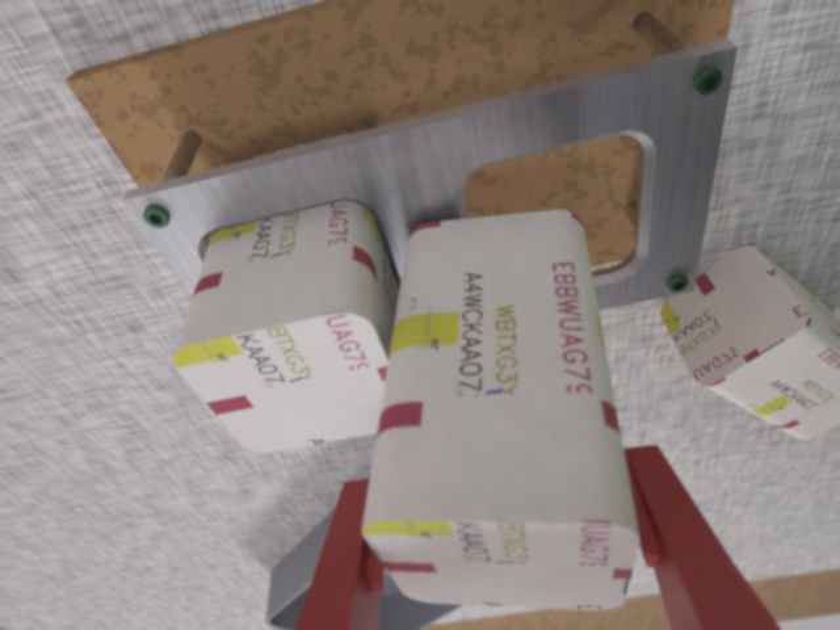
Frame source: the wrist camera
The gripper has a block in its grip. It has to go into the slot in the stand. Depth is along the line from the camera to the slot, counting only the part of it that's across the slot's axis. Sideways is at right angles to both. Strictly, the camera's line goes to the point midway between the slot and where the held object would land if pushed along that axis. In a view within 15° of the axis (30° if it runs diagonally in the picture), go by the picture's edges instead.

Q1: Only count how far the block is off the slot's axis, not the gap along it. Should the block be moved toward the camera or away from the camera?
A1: toward the camera

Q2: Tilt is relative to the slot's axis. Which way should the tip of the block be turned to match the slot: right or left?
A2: Left

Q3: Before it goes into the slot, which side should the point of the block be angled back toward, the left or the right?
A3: It should be angled back toward the left.

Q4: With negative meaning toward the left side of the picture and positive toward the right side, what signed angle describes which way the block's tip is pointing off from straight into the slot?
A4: +9.6°

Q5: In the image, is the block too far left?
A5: Yes

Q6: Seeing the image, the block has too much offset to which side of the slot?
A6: The left

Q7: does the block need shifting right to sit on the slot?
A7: yes

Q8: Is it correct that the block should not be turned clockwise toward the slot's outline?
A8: Yes

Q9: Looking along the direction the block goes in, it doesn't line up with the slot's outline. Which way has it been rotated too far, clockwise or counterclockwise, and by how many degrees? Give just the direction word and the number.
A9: clockwise 1.7
